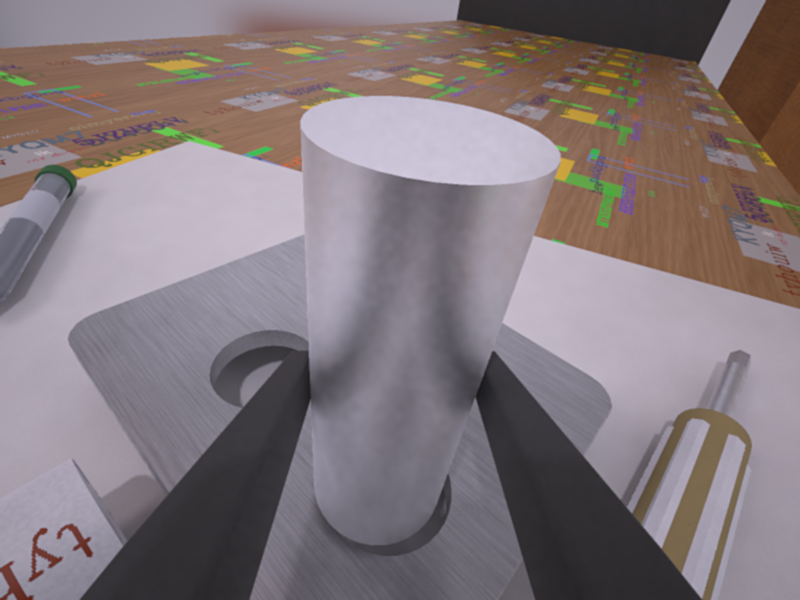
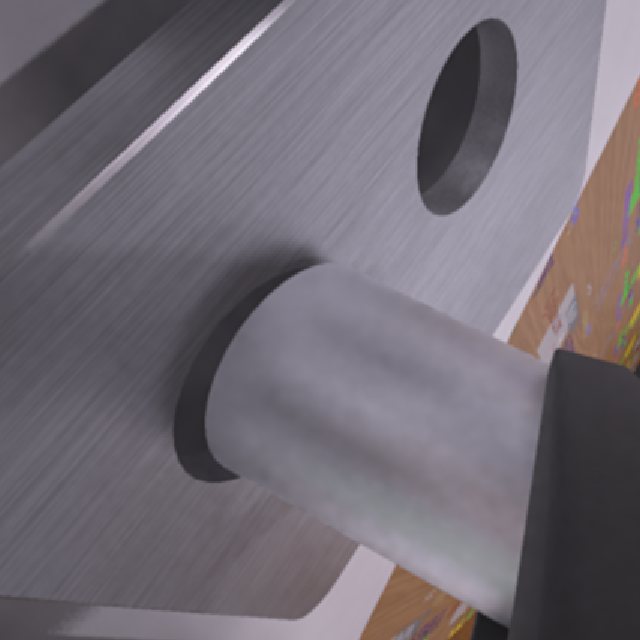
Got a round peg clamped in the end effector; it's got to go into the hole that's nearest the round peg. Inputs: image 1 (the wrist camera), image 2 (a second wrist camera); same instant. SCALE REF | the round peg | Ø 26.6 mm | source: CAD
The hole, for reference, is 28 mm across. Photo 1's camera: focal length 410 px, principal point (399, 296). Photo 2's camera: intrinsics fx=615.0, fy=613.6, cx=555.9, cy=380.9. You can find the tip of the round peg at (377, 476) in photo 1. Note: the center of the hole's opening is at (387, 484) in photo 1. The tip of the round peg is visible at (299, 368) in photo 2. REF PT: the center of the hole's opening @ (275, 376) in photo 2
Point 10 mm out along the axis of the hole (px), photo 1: (392, 459)
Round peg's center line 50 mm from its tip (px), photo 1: (406, 292)
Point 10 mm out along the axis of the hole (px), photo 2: (346, 414)
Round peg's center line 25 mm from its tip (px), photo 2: (486, 467)
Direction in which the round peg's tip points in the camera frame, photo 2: [-0.89, -0.44, 0.15]
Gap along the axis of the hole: 2.7 mm
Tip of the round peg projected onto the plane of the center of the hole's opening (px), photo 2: (280, 358)
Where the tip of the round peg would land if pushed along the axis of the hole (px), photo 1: (376, 482)
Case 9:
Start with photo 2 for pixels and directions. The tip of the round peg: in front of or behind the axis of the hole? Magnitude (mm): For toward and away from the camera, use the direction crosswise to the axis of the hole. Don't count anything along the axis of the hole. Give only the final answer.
In front, 1.2 mm
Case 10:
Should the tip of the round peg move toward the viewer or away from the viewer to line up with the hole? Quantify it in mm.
Away, 1.2 mm
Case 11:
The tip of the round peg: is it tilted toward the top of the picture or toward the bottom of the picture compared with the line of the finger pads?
Up
